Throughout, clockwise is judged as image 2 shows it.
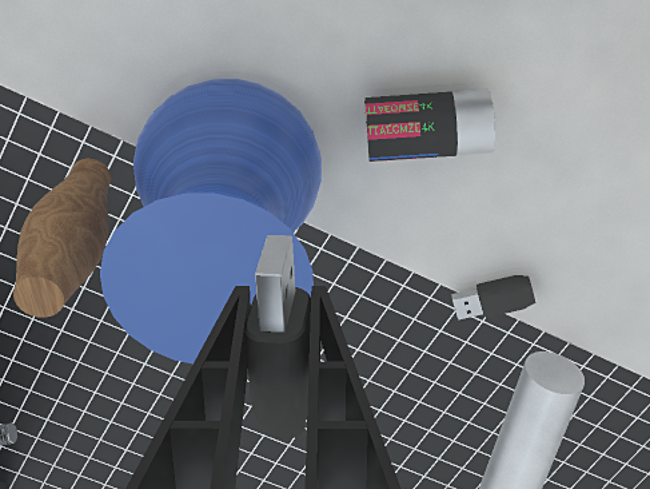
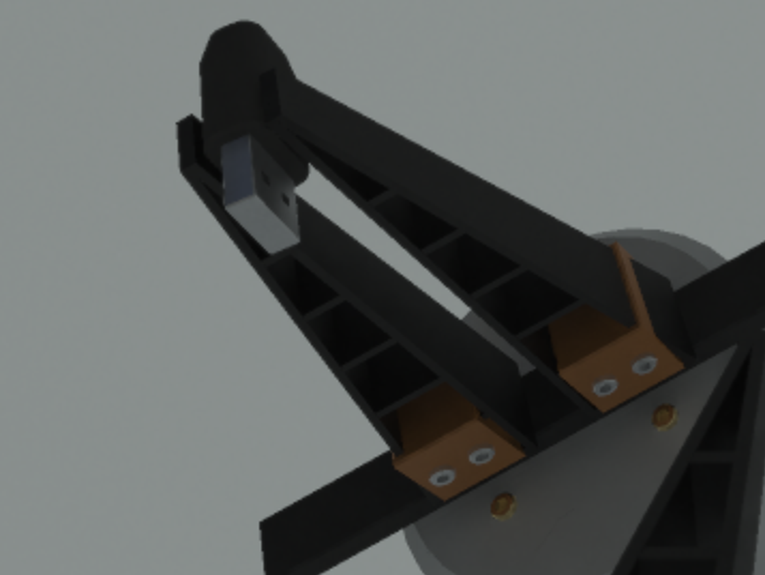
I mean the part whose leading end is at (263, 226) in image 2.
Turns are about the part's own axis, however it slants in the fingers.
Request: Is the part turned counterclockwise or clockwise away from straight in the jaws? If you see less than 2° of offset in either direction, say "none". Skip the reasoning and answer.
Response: Clockwise
